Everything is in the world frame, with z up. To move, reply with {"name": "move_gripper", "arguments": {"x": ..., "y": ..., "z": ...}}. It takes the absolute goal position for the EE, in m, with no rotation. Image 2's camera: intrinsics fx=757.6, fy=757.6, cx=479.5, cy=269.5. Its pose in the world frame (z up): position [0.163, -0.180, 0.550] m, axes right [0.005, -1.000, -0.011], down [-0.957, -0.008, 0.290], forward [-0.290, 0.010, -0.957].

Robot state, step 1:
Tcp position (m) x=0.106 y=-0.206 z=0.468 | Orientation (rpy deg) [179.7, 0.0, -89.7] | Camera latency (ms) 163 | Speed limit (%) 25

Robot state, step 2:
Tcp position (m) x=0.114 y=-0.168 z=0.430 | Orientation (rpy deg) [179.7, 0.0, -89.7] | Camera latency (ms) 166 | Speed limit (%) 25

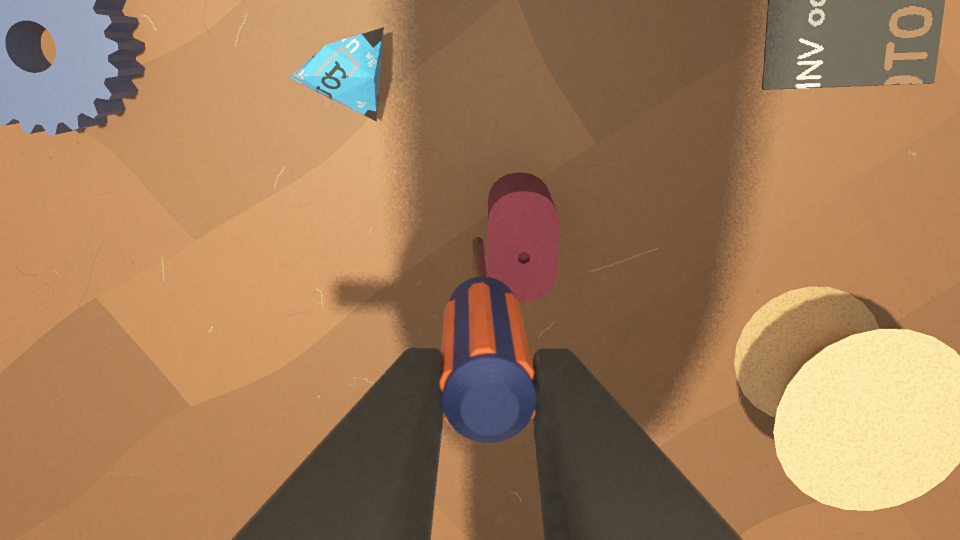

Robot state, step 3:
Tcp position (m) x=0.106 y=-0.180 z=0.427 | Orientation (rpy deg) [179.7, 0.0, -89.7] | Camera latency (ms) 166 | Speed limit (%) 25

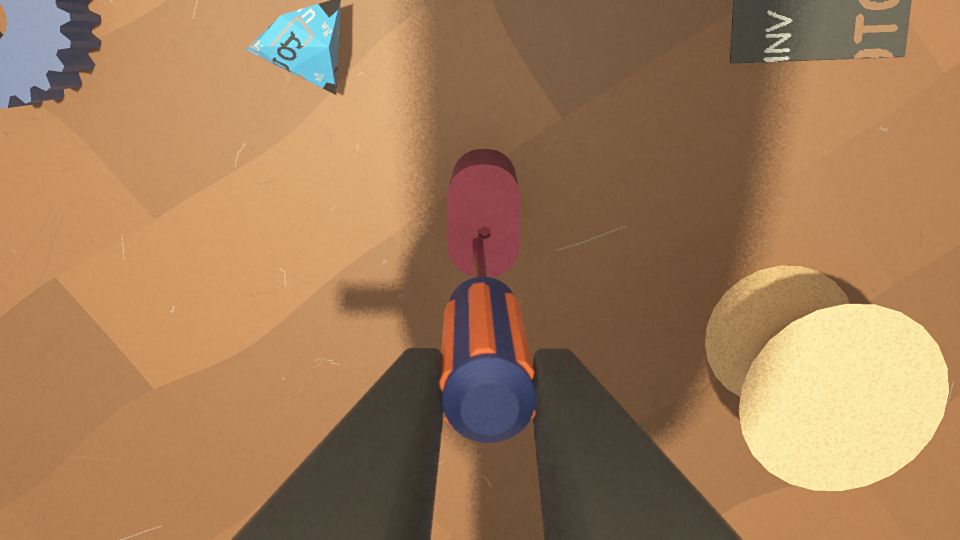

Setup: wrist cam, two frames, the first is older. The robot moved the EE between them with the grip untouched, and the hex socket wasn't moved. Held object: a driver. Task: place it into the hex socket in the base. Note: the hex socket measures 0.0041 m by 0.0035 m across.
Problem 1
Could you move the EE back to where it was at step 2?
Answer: {"name": "move_gripper", "arguments": {"x": 0.114, "y": -0.168, "z": 0.430}}

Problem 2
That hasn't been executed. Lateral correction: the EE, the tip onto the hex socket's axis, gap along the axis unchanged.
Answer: {"name": "move_gripper", "arguments": {"x": 0.109, "y": -0.182, "z": 0.427}}
